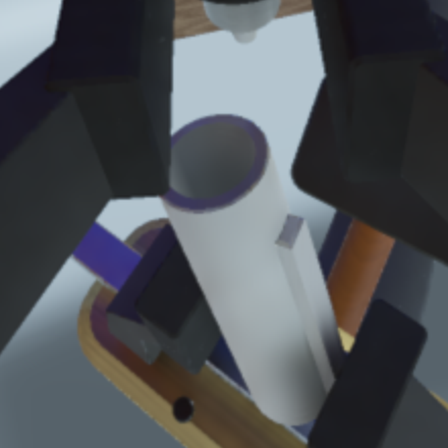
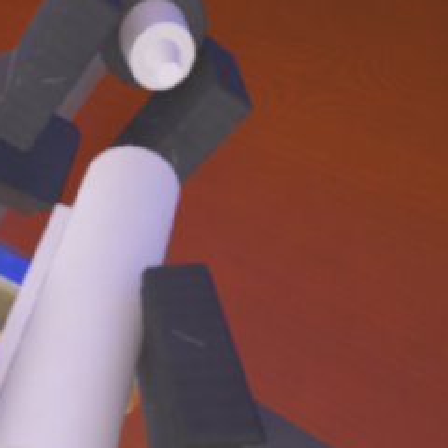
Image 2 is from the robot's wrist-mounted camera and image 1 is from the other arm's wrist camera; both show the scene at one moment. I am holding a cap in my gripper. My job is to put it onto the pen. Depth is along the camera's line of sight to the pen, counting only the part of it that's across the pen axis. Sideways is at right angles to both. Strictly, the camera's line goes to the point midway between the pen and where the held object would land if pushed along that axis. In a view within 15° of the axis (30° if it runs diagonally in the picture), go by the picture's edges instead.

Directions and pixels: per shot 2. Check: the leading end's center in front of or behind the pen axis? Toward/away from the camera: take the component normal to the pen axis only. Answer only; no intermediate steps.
Behind

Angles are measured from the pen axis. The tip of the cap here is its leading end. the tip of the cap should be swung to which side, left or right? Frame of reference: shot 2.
left

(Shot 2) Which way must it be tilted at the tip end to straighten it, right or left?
left

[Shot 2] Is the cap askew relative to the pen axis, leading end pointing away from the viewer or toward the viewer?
Toward

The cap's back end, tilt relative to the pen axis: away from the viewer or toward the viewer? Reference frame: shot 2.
Away

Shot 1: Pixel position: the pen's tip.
[245, 33]

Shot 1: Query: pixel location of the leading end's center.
[209, 158]

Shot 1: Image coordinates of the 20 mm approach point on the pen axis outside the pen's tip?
[251, 102]

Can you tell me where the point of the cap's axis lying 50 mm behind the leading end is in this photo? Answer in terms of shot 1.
[286, 355]

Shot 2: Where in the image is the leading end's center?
[131, 186]

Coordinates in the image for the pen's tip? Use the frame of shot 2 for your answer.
[169, 74]

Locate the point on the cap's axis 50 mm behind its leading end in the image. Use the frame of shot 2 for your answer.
[51, 439]

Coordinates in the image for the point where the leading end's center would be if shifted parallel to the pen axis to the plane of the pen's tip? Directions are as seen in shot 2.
[130, 179]

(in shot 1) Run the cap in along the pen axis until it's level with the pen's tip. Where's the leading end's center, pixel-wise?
[208, 149]

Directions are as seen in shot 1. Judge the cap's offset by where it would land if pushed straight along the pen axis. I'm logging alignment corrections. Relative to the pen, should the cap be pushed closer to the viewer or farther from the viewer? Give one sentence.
It should be pushed farther from the viewer.
